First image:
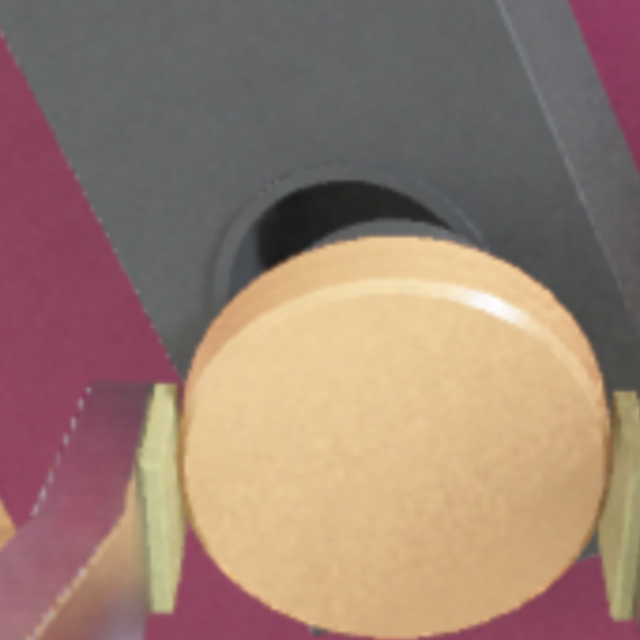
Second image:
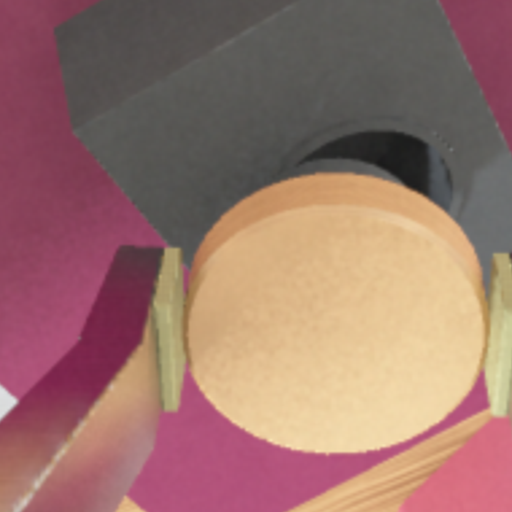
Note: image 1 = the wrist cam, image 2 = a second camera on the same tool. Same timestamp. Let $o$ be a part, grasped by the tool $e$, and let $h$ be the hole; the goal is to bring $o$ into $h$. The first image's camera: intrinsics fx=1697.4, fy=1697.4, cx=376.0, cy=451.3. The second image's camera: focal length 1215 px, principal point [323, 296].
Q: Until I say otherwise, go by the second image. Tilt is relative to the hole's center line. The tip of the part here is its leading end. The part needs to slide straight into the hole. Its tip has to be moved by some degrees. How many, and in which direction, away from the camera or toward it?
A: 13.1 degrees, toward the camera.
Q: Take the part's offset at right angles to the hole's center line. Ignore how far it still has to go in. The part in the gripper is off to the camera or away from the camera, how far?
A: To the camera, 2 mm.
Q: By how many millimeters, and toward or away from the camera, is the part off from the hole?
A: 2 mm toward the camera.
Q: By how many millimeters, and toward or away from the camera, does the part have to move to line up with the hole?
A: 2 mm away from the camera.
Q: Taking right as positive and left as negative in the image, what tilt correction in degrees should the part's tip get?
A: -11.0°
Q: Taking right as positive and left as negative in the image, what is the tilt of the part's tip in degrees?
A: 11.0°
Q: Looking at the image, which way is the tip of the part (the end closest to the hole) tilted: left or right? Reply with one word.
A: right
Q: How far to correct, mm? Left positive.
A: -6 mm
